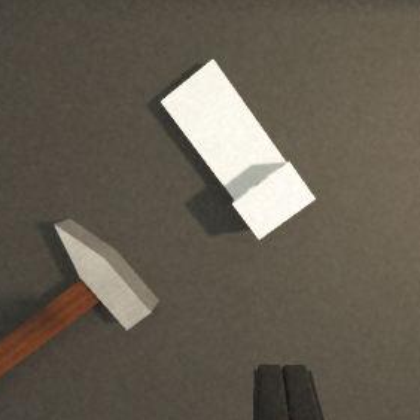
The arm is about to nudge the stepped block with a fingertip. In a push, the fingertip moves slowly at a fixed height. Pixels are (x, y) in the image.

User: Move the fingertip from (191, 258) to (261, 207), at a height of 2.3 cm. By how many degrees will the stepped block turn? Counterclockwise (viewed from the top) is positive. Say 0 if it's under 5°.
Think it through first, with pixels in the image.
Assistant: In the image, it goes mostly right.
The center of mass is at (248, 165).
The push's line passes below the center of mass.
Pushing right, below the center of mass, turns it counterclockwise.
Answer: 19
